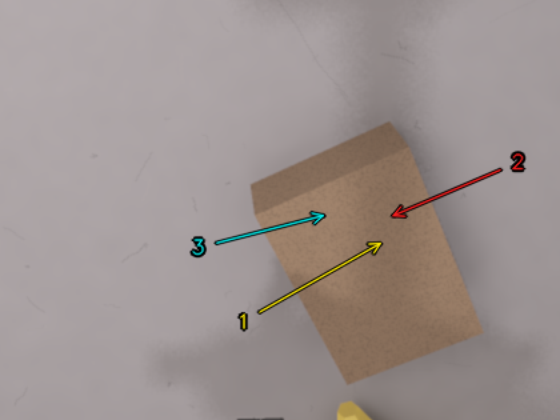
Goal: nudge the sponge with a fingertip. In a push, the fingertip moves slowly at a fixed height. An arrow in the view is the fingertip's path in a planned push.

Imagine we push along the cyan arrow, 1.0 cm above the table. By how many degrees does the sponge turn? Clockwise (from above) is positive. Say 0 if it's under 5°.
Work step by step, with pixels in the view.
The push goes from [216, 243] to [323, 215].
In the view, it goes mostly right.
The center of mass is at [367, 259]. Projected to the push's height, it's at [365, 254].
The push's line passes above the center of mass.
Pushing right, above the center of mass, turns it clockwise.
Answer: 23
